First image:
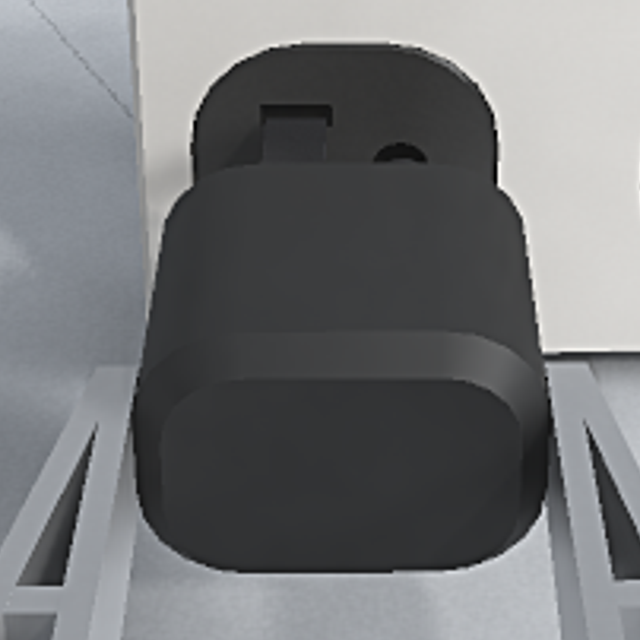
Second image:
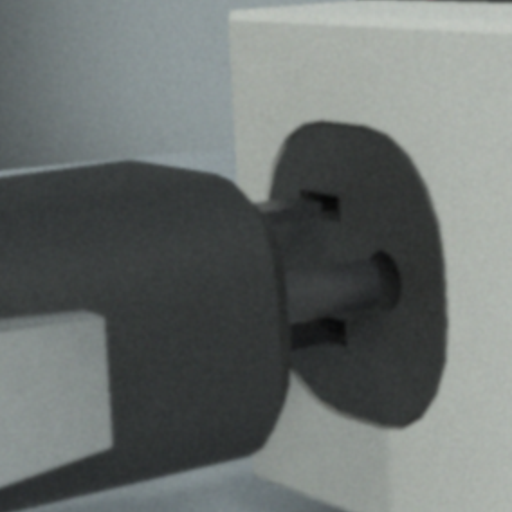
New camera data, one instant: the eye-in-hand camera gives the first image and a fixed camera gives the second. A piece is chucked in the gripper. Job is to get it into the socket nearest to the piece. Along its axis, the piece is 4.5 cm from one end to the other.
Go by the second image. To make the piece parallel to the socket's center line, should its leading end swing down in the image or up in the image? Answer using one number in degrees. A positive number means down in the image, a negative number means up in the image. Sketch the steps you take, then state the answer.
Leading end at (338, 275)
20 mm back along its center line: (159, 307)
If it were straight, that would be at (159, 306)
The difference has a component of 1.1 px down in the image
At about 10.72 px/mm, that's 1.1 / 10.72 = 0.1 mm
Its tail end leans asin(0.1 / 20) = 0° that way
So: 0
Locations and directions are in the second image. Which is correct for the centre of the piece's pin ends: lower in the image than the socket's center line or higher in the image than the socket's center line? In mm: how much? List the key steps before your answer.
Leading end at (338, 275), socket at (350, 273)
Gap along the axis ≈ 1.5 mm
Pushed straight in, it lands at (351, 273)
Its miss has a component of 0.3 px up in the image
Scale that way ≈ 10.06 px/mm
Offset = 0.3 / 10.06 = 0.0 mm
So: 0.0 mm
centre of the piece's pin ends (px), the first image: (345, 174)
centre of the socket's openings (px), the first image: (345, 167)
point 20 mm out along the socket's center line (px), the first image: (343, 282)
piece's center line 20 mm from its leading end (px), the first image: (344, 292)
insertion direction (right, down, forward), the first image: [-0.02, -0.41, 0.91]
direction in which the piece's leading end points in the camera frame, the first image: [-0.02, -0.41, 0.91]
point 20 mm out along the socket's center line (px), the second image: (173, 304)
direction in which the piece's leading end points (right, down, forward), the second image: [0.79, -0.10, 0.60]
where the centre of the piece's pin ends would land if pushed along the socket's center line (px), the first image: (345, 166)
